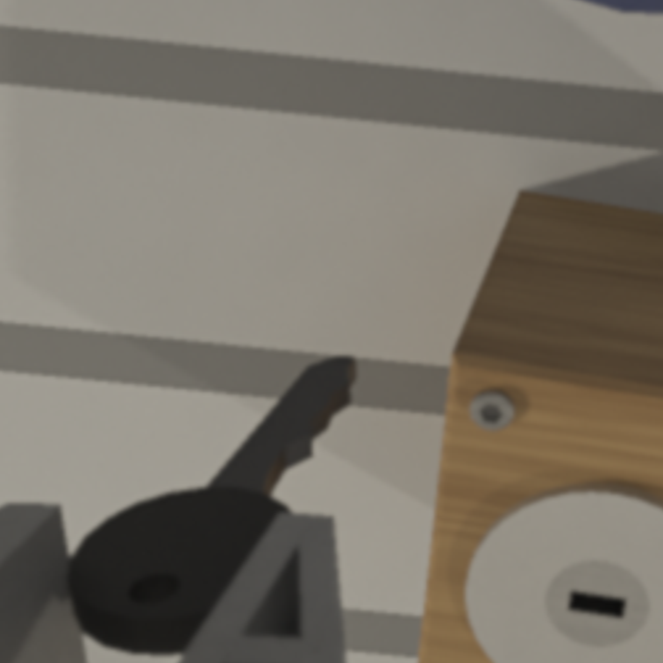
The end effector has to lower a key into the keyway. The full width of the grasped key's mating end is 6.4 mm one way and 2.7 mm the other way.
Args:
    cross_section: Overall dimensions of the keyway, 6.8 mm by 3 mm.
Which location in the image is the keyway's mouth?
(597, 604)
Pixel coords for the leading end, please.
(347, 366)
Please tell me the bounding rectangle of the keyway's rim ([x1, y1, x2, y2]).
[567, 589, 627, 618]
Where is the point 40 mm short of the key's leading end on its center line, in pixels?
(167, 593)
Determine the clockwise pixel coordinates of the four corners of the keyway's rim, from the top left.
(570, 589), (627, 598), (623, 618), (567, 610)
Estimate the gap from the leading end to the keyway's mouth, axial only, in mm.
2.5 mm
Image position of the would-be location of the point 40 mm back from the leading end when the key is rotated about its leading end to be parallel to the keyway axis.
(218, 603)
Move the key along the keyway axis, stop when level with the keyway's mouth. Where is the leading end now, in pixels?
(353, 355)
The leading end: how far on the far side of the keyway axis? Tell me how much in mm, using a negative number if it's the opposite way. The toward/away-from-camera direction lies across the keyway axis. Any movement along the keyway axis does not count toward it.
-23.2
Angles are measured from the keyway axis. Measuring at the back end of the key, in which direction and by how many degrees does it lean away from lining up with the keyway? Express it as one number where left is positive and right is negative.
+6.3°
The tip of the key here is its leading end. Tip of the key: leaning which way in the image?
Right
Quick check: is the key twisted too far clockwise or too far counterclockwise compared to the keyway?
counterclockwise
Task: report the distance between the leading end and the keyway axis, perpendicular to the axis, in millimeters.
42.1 mm
